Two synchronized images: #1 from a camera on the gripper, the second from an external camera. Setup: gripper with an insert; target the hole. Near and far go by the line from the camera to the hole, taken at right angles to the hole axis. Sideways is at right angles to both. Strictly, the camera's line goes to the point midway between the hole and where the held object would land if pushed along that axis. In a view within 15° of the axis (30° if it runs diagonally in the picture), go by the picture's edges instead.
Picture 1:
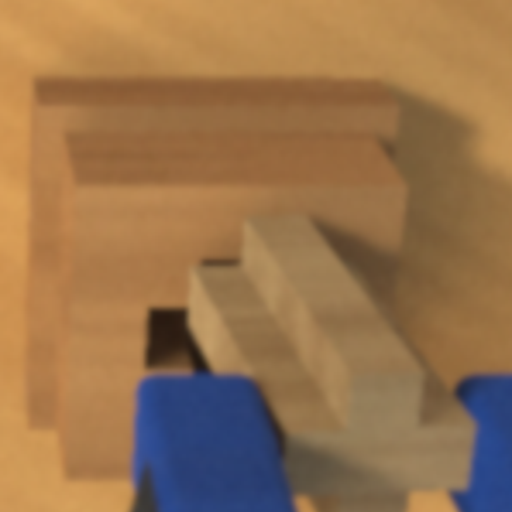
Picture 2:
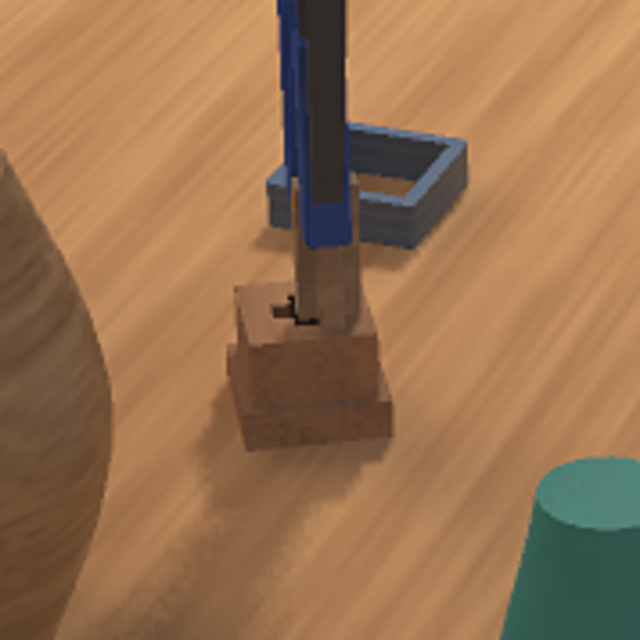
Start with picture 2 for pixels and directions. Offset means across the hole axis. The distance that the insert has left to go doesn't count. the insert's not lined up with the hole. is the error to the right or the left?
to the right

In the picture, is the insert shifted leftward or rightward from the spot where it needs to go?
It's shifted rightward.

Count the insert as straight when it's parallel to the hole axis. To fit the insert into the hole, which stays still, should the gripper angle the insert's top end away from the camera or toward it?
Angle the top end 5 degrees away from the camera.

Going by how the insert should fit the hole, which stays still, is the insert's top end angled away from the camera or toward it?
The top end is angled 5 degrees toward the camera.

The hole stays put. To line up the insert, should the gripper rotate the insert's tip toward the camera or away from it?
Rotate the tip 5° toward the camera.

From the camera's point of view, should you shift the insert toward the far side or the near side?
The far side

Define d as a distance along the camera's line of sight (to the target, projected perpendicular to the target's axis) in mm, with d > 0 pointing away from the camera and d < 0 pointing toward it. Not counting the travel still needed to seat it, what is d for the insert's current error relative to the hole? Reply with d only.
-2

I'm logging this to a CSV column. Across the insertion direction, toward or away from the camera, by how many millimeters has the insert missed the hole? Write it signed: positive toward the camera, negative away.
2
